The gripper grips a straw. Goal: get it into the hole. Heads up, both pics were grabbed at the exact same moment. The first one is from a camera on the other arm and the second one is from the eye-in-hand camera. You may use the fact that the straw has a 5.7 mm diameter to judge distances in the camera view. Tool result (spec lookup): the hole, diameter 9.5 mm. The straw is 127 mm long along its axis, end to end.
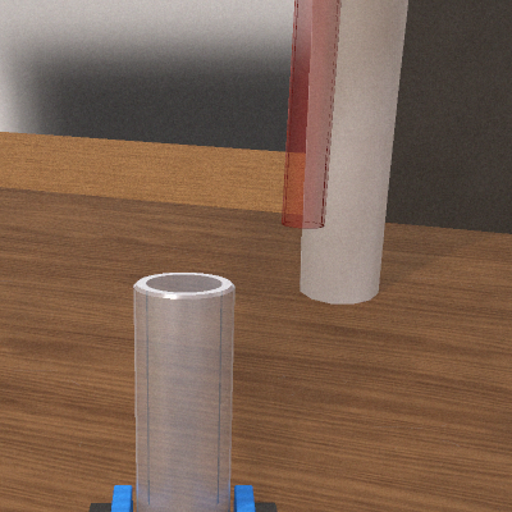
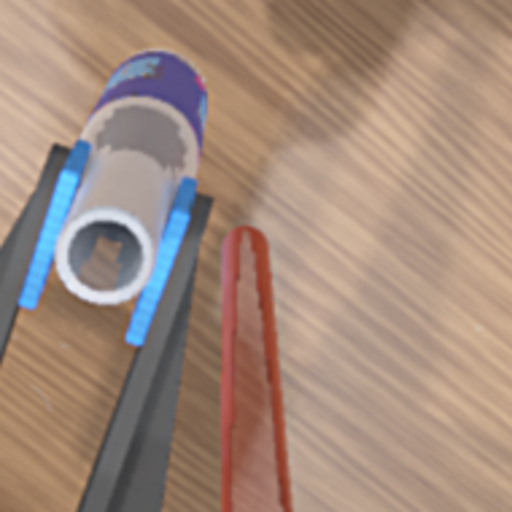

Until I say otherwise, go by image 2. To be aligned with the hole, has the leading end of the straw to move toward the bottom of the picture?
yes
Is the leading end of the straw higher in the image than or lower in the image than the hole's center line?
higher
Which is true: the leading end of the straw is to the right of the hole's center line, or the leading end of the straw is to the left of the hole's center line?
right
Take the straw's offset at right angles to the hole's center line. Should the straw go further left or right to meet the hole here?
left
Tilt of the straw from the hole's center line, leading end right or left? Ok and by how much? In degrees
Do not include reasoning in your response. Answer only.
1.0° left
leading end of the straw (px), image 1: [303, 224]
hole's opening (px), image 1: [184, 283]
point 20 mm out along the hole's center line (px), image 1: [185, 116]
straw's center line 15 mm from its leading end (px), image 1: [310, 107]
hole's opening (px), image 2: [105, 256]
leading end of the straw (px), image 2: [245, 248]
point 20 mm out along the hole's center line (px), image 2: [90, 300]
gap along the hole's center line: 6 mm
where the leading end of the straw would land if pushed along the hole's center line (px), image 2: [246, 236]
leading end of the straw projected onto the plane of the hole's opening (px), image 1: [301, 269]
